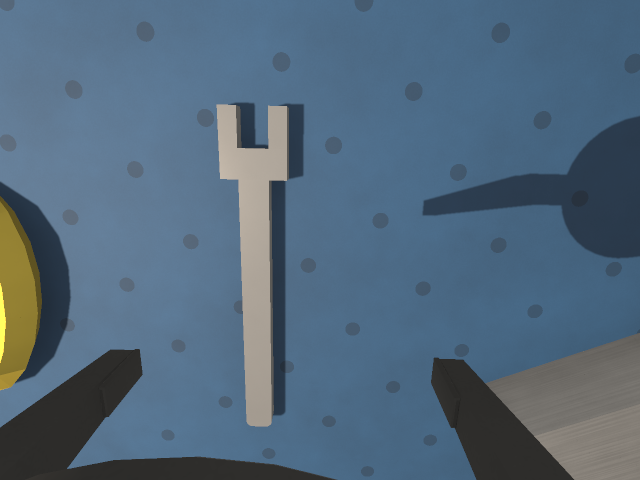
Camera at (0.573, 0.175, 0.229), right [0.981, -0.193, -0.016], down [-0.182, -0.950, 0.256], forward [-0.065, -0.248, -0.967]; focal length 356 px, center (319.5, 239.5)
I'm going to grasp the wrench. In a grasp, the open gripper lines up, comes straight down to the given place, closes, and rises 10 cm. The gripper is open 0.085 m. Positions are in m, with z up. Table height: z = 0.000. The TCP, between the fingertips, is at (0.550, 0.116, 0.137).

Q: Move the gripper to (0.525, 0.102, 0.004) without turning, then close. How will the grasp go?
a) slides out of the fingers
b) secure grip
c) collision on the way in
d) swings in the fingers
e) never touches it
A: b

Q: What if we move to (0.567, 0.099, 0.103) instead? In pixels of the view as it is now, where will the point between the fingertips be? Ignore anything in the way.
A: (346, 343)

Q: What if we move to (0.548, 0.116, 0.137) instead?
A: (279, 366)
